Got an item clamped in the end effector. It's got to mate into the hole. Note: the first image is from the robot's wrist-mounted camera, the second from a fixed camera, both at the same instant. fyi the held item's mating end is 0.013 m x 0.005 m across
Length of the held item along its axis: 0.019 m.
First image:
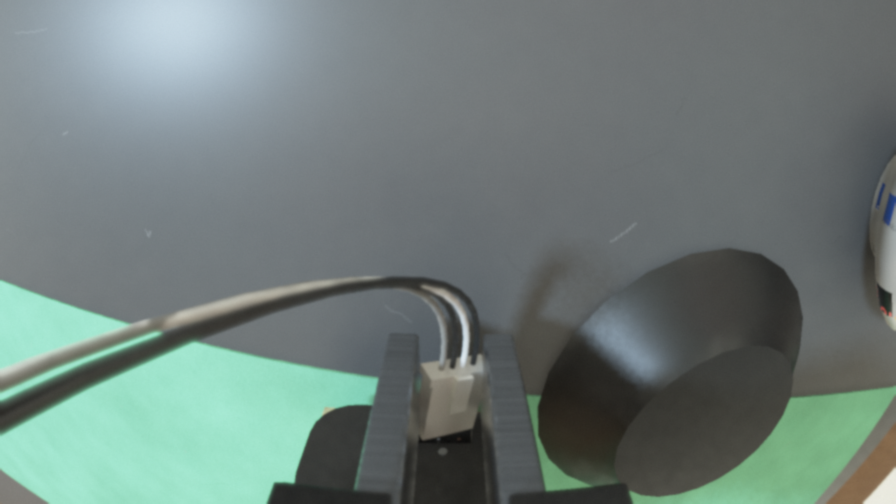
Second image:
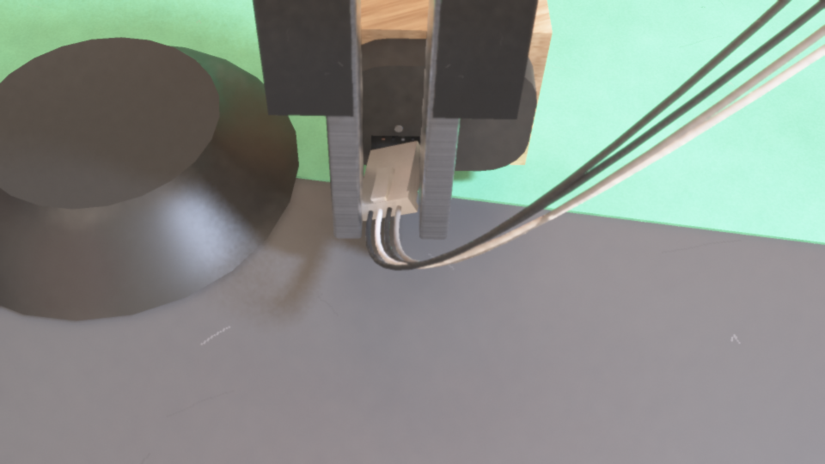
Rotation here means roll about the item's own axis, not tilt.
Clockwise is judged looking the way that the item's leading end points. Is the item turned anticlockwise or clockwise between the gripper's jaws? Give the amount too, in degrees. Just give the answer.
27° anticlockwise
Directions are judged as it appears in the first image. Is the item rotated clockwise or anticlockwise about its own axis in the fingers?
Anticlockwise
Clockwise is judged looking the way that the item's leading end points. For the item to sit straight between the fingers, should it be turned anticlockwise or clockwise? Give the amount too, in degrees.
27° clockwise
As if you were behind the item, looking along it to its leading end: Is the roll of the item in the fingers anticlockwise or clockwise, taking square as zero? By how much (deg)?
27° anticlockwise
